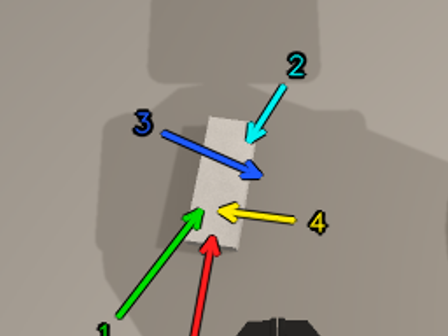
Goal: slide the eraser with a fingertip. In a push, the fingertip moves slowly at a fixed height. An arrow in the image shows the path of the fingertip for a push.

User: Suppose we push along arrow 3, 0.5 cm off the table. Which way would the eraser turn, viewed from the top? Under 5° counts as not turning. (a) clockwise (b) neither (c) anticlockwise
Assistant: a
